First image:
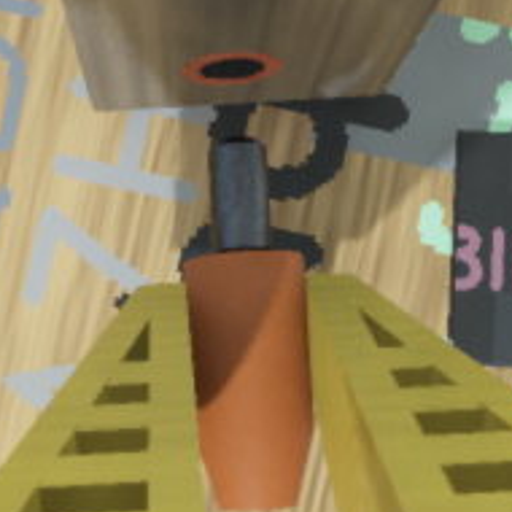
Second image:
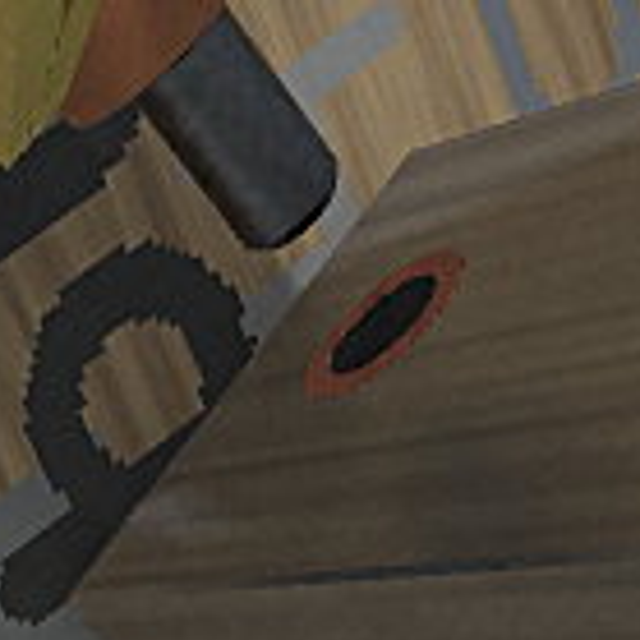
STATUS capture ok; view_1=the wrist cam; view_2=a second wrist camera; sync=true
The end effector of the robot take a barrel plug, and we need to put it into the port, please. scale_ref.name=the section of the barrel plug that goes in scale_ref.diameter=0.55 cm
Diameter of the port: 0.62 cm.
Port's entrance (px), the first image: [231, 68]
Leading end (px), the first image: [236, 141]
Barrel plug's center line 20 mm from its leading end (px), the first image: [249, 357]
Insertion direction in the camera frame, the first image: [-0.06, -1.00, 0.04]
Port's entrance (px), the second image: [382, 325]
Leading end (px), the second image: [301, 218]
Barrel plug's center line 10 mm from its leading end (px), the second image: [175, 47]
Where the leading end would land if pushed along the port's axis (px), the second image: [381, 326]
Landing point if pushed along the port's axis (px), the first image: [231, 69]
